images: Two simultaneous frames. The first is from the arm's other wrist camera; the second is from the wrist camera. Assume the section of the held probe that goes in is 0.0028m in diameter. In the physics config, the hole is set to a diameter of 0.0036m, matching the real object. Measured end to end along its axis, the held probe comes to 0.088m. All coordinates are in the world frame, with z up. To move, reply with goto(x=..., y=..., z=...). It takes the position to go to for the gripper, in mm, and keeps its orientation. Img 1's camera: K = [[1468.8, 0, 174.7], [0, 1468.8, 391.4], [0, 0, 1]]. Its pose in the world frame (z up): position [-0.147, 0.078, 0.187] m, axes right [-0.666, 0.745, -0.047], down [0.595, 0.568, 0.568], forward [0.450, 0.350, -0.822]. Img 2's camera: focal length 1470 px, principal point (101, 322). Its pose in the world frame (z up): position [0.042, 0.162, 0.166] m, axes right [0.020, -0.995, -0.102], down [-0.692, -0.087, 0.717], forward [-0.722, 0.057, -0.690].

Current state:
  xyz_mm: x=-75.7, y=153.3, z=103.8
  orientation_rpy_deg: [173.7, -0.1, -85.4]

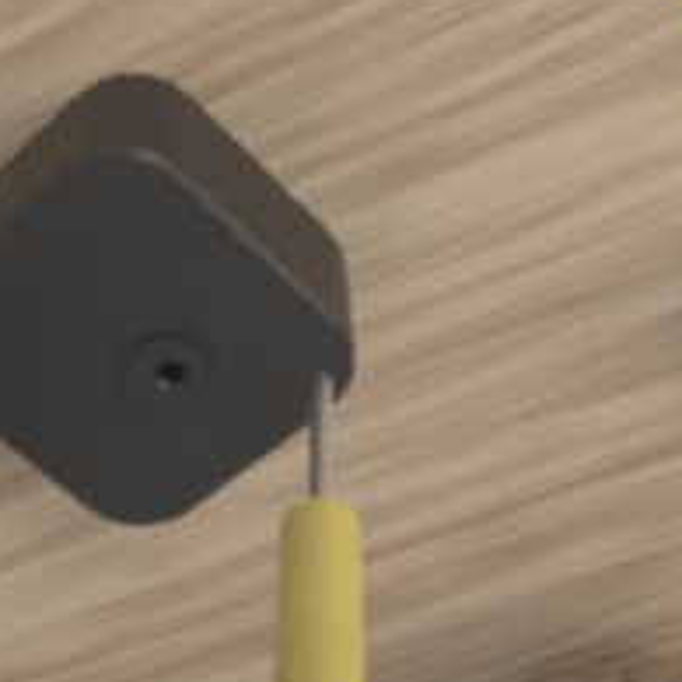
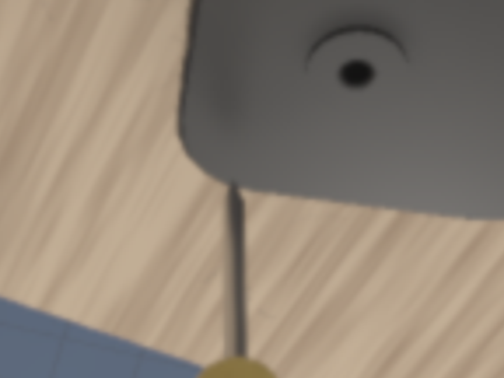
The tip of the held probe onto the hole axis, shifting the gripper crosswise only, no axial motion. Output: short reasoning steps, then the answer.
Now at x=-75.7, y=153.3, z=103.8
Move by x=15.5, y=-12.8, z=0.0
x: -75.7 + 15.5 = -60.2
y: 153.3 - 12.8 = 140.5
z: 103.8 + 0.0 = 103.8
Answer: goto(x=-60.2, y=140.5, z=103.8)
